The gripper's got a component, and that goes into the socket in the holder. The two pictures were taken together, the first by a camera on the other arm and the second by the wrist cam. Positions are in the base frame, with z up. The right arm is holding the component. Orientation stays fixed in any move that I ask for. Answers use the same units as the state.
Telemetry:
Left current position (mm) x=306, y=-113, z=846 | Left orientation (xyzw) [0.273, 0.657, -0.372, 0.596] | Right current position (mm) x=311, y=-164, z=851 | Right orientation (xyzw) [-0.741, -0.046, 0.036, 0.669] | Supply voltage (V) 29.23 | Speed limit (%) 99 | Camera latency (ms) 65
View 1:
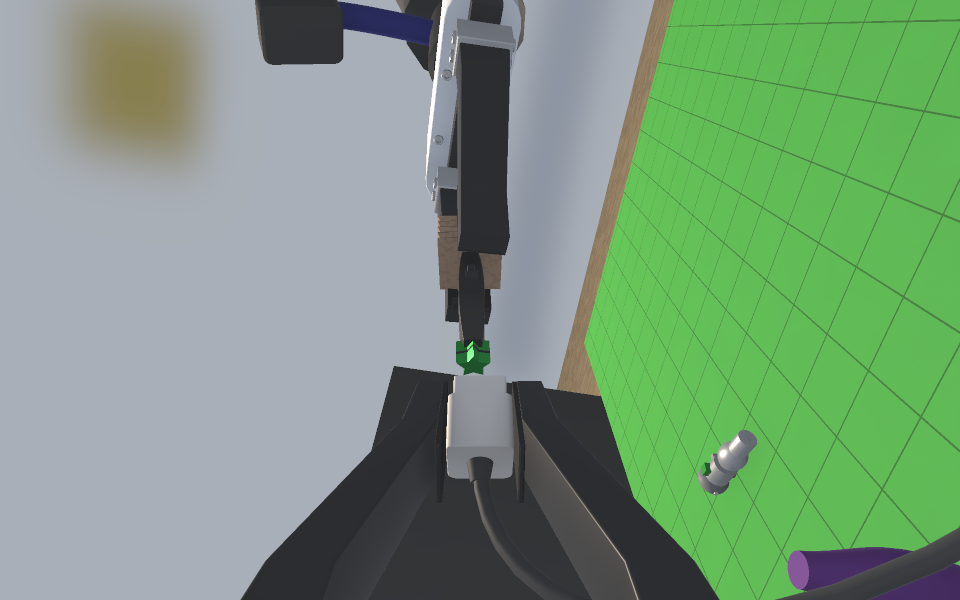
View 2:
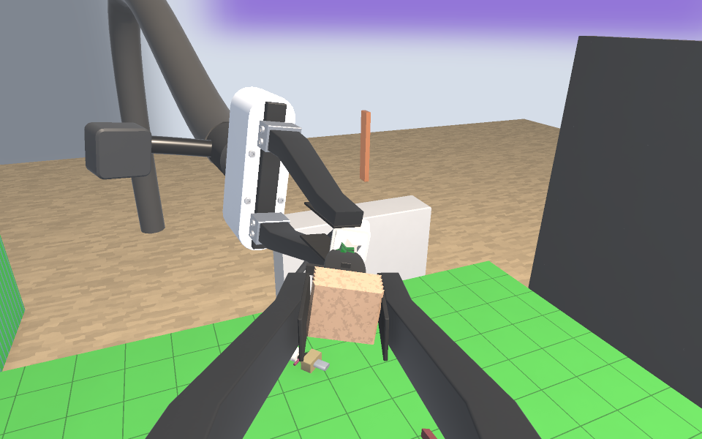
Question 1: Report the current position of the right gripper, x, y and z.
x=311, y=-164, z=851
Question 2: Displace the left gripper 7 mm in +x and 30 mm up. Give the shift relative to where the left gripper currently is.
x=7, y=0, z=30
